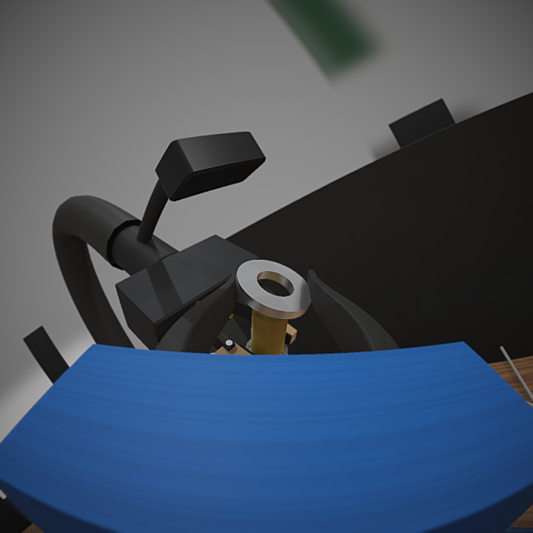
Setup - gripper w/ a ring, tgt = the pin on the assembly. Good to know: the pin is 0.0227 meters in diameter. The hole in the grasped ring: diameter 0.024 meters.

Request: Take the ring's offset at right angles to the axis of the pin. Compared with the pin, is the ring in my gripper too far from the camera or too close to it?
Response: It's too far from the camera.
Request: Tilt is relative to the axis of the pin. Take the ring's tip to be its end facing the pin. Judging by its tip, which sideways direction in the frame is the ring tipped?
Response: Left
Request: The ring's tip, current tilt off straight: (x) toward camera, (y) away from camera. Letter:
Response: x
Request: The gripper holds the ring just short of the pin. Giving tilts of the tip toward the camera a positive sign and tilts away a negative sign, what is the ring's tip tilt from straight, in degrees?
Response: +2°
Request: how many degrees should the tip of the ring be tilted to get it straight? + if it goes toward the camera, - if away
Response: -2°
